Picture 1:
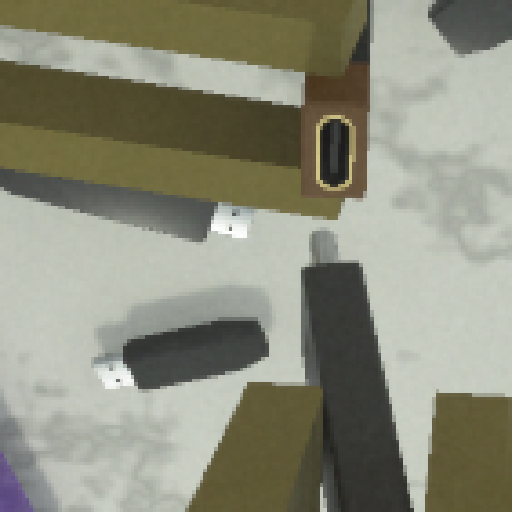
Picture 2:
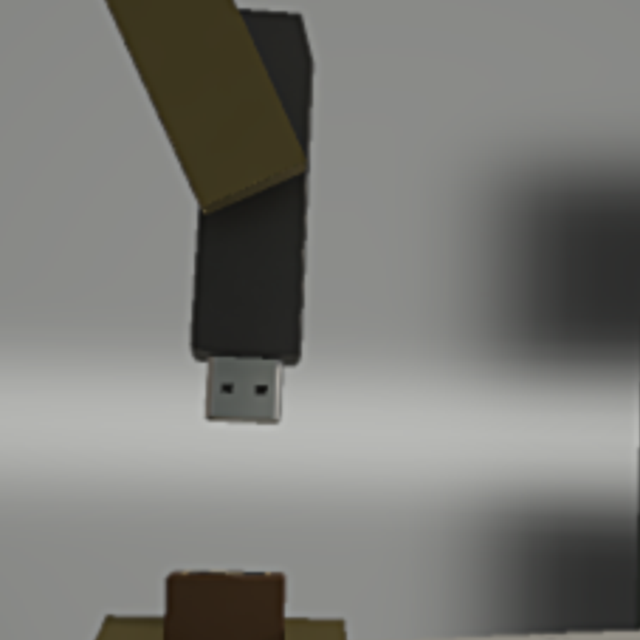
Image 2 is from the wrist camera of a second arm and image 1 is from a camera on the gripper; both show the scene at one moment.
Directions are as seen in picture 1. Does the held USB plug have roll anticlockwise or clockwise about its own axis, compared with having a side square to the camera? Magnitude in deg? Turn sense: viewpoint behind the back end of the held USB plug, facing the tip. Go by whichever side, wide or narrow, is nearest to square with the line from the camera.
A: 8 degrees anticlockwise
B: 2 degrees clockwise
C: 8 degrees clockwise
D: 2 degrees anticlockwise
C

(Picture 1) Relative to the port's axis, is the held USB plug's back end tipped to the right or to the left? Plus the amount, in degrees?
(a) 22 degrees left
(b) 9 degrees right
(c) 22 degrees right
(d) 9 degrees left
b

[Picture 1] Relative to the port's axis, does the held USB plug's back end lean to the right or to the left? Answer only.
right

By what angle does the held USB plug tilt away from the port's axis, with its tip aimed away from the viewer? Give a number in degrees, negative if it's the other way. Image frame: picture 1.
-1

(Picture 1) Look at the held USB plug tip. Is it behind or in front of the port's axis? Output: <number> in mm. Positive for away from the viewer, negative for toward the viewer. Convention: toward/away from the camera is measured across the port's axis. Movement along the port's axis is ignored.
1.2

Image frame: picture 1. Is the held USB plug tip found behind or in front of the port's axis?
behind
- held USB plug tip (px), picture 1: (322,259)
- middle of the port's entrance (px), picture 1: (334,153)
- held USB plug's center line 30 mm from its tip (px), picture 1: (364,492)
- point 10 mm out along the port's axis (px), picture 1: (331,211)
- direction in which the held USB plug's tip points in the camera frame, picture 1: [-0.23, -0.61, 0.76]
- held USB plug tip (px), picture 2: (242,421)
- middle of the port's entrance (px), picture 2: (227,573)
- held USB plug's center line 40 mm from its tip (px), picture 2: (260,78)
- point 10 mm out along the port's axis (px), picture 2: (230,480)
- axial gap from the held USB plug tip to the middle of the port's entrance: 16.3 mm
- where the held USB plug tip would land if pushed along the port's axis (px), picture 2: (238,573)
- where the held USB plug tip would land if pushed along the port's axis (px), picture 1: (328,161)

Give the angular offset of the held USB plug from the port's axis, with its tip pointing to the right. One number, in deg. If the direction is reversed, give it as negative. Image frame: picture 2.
-1

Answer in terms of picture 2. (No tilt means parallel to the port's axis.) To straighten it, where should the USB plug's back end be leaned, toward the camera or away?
It should be leaned toward the camera.

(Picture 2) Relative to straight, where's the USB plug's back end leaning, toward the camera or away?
It's leaning away from the camera.
